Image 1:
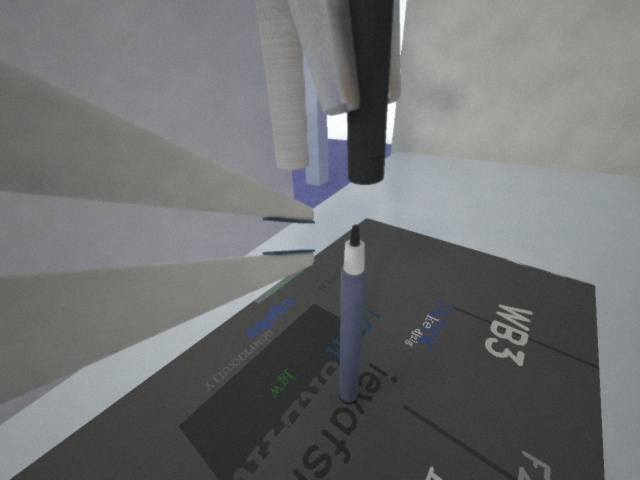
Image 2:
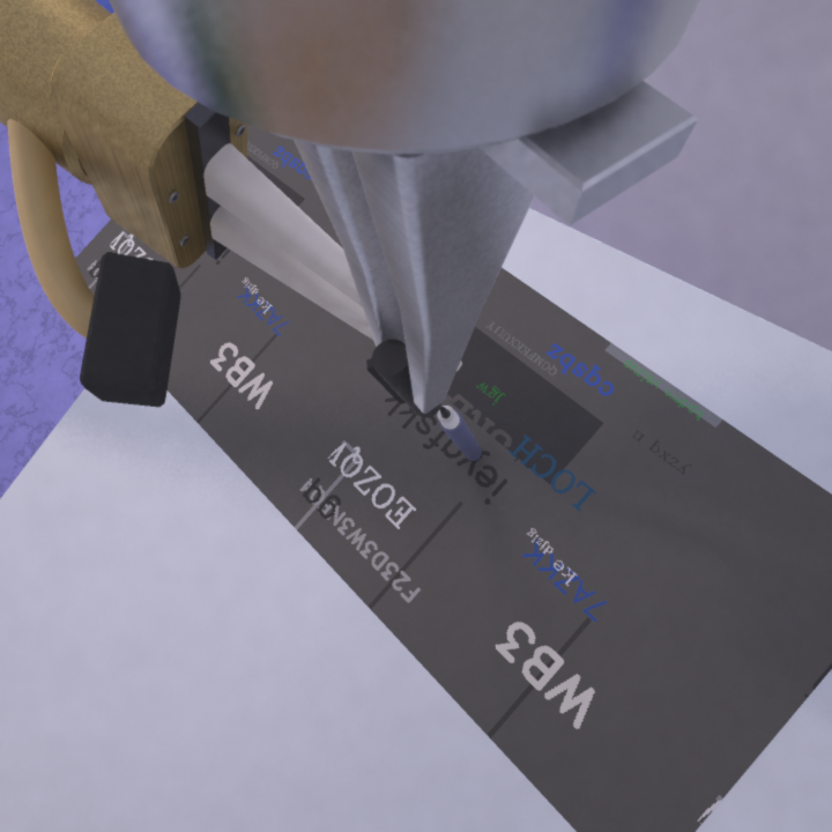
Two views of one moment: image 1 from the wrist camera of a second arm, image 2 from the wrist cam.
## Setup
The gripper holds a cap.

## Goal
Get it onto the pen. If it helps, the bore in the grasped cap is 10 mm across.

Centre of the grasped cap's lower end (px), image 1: [365, 178]
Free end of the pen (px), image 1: [355, 226]
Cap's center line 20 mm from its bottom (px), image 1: [366, 116]
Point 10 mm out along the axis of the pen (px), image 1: [356, 202]
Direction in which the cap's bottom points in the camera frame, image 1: [0.09, 0.82, 0.56]
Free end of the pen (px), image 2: [442, 409]
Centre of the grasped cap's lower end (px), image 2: [427, 403]
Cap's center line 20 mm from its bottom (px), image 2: [413, 386]
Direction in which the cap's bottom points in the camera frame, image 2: [0.26, 0.28, 0.92]
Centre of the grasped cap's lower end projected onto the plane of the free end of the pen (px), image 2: [436, 414]
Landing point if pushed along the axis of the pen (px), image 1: [362, 229]
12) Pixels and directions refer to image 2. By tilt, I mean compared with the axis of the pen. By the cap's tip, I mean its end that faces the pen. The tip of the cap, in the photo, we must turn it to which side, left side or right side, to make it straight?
left
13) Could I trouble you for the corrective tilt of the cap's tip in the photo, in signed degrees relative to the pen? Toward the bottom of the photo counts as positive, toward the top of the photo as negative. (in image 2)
-3°
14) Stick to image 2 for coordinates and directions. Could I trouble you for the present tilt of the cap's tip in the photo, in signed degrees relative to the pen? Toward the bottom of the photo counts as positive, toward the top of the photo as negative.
+3°
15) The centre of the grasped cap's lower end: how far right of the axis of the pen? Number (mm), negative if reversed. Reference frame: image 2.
-3
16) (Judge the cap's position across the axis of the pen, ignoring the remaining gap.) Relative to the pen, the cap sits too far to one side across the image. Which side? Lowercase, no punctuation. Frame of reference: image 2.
left
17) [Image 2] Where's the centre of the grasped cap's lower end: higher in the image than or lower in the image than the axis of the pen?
Lower
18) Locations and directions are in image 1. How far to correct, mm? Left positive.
3 mm
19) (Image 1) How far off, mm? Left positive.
-3 mm
